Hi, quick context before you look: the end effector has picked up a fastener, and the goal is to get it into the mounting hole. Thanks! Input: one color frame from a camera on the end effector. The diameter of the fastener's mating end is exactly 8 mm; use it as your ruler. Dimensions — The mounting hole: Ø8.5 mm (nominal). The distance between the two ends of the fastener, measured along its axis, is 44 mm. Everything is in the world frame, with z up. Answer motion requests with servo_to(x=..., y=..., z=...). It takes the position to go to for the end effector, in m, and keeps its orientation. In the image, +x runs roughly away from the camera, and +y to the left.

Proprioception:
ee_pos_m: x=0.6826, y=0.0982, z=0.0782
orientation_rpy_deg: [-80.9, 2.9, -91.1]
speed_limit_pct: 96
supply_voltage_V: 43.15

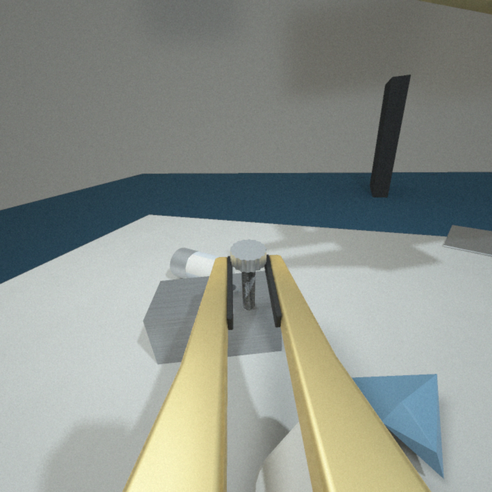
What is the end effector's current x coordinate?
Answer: 0.6826
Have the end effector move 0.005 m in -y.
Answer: servo_to(x=0.6826, y=0.0932, z=0.0782)
